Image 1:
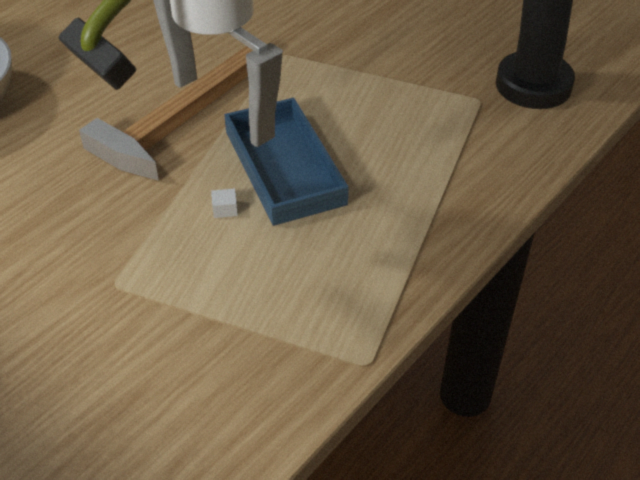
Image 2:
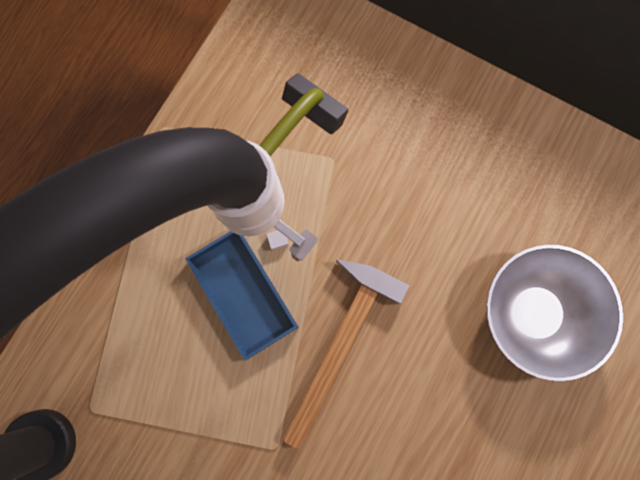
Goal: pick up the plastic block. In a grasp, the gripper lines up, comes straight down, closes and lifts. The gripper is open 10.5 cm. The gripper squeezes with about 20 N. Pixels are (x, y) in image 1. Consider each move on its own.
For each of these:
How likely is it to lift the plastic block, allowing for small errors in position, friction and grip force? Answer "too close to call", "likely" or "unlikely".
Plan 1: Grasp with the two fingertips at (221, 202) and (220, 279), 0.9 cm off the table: unlikely
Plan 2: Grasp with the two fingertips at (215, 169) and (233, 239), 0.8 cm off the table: likely
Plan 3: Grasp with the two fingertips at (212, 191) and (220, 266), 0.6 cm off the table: too close to call
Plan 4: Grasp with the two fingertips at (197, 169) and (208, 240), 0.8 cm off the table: unlikely
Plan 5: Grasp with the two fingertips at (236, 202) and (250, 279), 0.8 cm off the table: unlikely
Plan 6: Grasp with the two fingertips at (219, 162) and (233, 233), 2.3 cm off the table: unlikely
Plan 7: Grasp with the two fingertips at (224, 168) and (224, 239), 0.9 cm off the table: likely
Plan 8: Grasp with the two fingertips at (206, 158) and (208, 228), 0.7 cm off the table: unlikely
